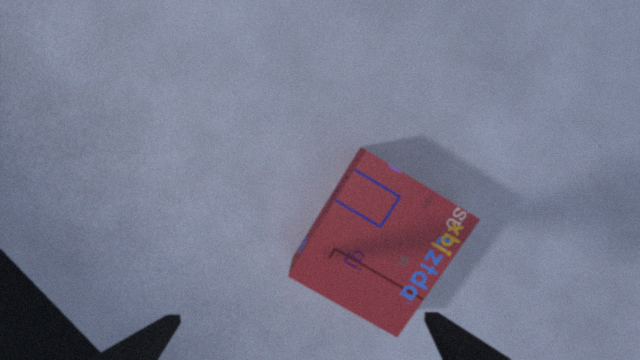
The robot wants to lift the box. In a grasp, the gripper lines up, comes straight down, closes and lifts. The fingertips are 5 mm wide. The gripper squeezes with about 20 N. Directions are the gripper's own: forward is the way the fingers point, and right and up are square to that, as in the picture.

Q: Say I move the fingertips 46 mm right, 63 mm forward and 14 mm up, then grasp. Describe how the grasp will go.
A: It's held firmly, and lifts cleanly.

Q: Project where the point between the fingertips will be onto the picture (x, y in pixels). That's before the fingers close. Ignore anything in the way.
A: (380, 238)

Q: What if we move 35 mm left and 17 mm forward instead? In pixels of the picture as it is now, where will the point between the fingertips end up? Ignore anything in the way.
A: (234, 298)

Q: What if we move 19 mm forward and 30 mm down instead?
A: (305, 349)
